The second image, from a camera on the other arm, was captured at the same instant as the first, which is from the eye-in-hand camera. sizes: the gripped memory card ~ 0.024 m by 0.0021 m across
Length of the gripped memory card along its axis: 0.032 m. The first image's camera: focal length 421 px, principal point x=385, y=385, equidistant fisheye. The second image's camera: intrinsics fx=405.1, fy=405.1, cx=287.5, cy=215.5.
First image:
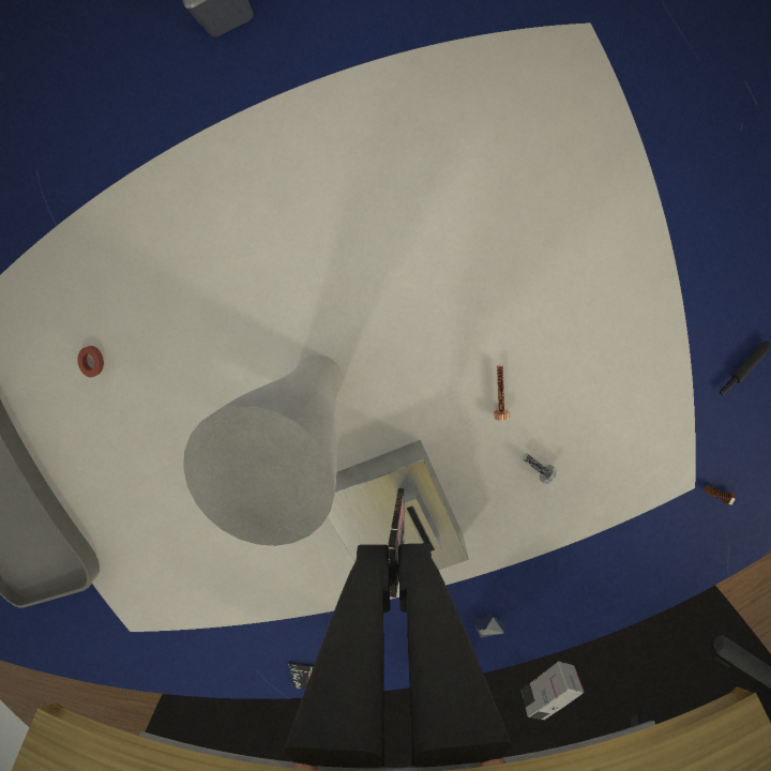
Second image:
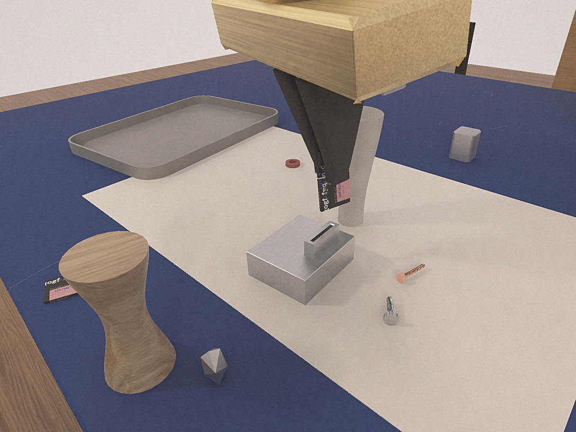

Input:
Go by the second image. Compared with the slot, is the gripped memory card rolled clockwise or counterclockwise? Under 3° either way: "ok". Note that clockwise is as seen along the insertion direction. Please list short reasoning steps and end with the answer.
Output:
Across its leading end, its midline runs from x=320, y=211 to x=349, y=201
Matched to the slot, that would run from x=325, y=213 to x=344, y=199
So it's rolled about 22° clockwise
Answer: Clockwise
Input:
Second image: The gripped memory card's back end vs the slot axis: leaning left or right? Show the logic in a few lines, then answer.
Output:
Leading end at x=335, y=206
10 mm back along its center line: x=334, y=193
If it were straight, that would be at x=335, y=193
The difference has a component of 1.3 px left
At about 1.48 px/mm, that's 1.3 / 1.48 = 0.9 mm
Its back end leans asin(0.9 / 10) = 5° that way, so its leading end points right
Answer: Left
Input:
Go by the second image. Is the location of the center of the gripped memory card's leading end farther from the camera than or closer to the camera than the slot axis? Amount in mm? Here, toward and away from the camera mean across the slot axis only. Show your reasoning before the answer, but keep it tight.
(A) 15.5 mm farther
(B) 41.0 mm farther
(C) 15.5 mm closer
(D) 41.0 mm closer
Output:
The second image: leading end at x=335, y=206, slot at x=322, y=232
The first image: leading end at x=401, y=514, slot at x=420, y=530
Let g be the gap along the axis, d the offset away from the second image's camera, and s the offset to the right in the second image
s ≈ 8.4 mm
In the second image it looks 18.0 mm out along the axis: 0.83 g + 0.56 d - 0.01 s = 18.0
In the first image it looks -6.6 mm out along the axis: 0.59 g - 0.52 d - 0.62 s = -6.6
Solving: g = 11.3 mm, d = 15.5 mm
Answer: A
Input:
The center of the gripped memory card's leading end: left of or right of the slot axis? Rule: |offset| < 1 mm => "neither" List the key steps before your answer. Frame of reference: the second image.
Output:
Leading end at x=335, y=206, slot at x=322, y=232
Gap along the axis ≈ 11.3 mm
Pushed straight in, it lands at x=334, y=220
Its miss has a component of 12.2 px right
Scale that way ≈ 1.45 px/mm
Offset = 12.2 / 1.45 = 8.4 mm
Answer: Right
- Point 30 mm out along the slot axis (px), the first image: x=425, y=577
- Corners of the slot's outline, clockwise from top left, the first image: x=406, y=509, x=412, y=507, x=433, y=549, x=428, y=551
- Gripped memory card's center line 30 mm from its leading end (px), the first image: x=393, y=568
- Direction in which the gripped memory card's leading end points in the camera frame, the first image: [0.12, -0.31, 0.94]
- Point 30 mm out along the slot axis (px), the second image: x=322, y=193
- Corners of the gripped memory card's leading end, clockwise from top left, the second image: x=319, y=211, x=348, y=201, x=350, y=202, x=321, y=212
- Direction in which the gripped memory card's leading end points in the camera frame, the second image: [0.11, 0.88, 0.46]
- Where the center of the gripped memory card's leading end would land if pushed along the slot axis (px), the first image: x=401, y=499
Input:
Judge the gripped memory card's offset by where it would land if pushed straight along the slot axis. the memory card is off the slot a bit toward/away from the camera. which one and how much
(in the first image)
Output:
toward, 16.2 mm
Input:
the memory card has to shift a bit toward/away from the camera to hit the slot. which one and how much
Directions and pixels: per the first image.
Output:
away, 16.2 mm
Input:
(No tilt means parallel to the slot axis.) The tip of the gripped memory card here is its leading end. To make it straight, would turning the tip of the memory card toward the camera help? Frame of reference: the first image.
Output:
No
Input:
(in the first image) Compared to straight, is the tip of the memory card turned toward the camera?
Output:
Yes
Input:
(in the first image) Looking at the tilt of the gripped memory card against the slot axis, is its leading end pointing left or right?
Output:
Right
